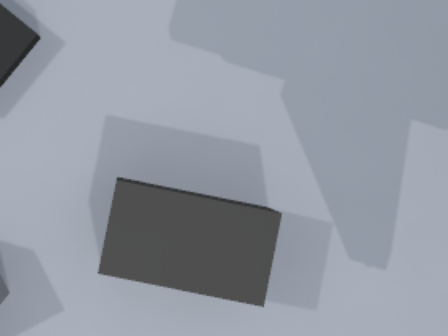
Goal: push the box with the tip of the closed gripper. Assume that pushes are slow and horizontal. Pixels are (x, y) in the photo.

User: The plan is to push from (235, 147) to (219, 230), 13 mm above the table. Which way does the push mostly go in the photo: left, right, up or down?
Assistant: down

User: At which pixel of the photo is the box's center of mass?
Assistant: (187, 238)

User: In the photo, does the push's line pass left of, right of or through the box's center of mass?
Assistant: Right of it

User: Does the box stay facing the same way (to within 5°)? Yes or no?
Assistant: No
